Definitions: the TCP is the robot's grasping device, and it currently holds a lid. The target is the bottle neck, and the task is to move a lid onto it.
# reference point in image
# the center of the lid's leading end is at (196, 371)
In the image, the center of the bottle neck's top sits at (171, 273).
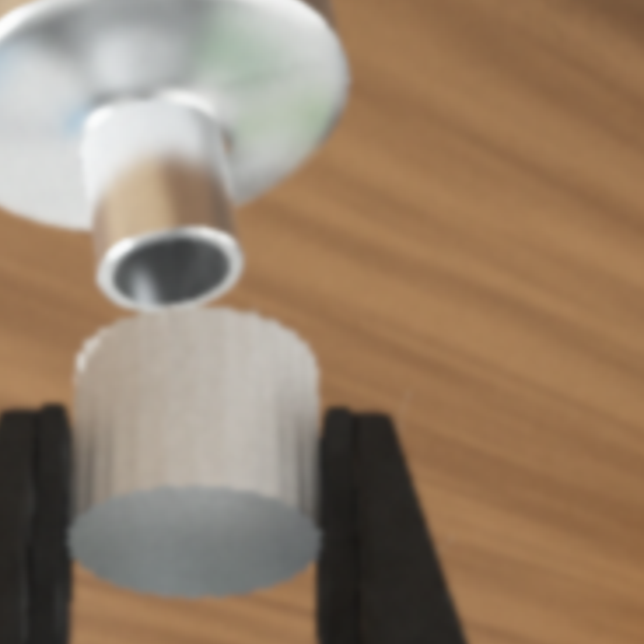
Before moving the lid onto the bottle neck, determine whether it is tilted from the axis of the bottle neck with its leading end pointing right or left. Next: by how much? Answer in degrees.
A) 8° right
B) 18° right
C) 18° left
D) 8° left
A
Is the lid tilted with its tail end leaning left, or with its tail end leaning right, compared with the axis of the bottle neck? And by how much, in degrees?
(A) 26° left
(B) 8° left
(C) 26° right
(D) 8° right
B
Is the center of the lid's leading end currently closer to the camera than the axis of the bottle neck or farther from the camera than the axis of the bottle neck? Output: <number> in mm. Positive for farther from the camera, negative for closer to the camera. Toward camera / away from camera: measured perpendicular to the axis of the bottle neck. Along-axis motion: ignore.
1.5
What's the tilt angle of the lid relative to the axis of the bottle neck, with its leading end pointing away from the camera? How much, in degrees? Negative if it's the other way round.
2
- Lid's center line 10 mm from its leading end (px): (195, 497)
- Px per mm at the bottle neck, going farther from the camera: 7.4
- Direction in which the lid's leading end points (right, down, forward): [0.00, -0.79, 0.62]
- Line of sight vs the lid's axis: 59°
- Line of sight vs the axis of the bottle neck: 57°
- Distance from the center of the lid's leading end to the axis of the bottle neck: 1.6 mm
